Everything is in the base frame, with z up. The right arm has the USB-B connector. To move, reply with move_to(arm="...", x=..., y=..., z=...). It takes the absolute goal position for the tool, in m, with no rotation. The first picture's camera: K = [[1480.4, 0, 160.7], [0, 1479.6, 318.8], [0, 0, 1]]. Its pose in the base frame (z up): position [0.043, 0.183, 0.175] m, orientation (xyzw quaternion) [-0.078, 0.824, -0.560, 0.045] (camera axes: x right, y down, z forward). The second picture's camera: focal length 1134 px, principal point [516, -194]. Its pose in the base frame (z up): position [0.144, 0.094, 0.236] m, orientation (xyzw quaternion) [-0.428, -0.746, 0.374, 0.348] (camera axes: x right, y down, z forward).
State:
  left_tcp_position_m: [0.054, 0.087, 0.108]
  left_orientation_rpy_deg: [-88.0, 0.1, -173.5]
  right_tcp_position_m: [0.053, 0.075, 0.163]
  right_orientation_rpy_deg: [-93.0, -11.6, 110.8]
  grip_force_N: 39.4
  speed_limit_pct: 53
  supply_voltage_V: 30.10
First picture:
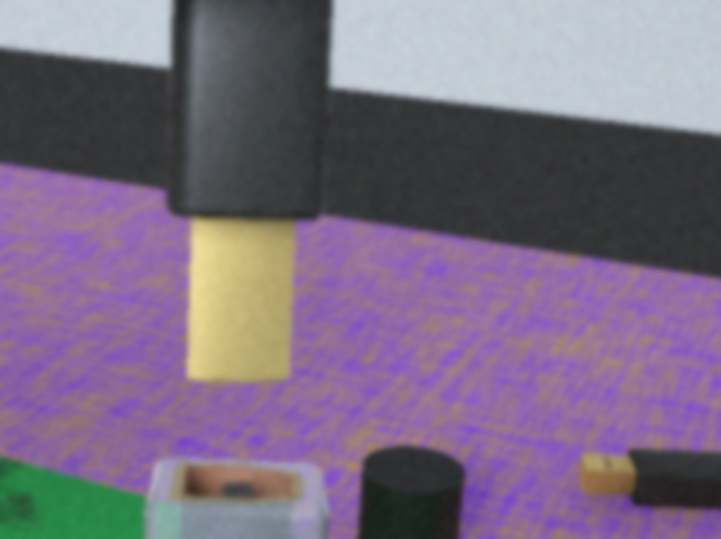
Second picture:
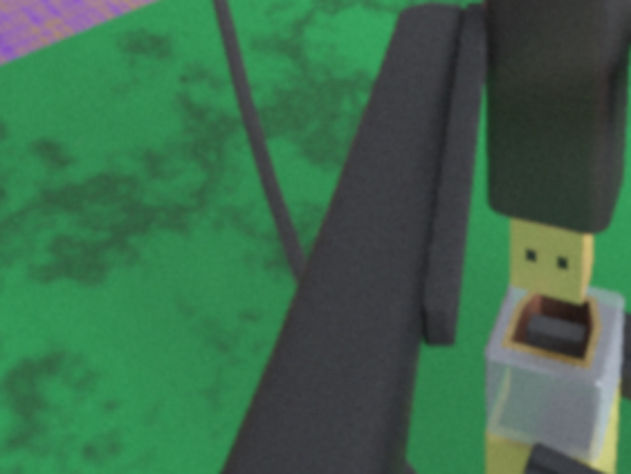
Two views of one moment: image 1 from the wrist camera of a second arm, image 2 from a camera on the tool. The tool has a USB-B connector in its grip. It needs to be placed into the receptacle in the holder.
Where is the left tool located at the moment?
[0.054, 0.087, 0.108]

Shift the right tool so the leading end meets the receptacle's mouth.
move_to(arm="right", x=0.053, y=0.077, z=0.155)
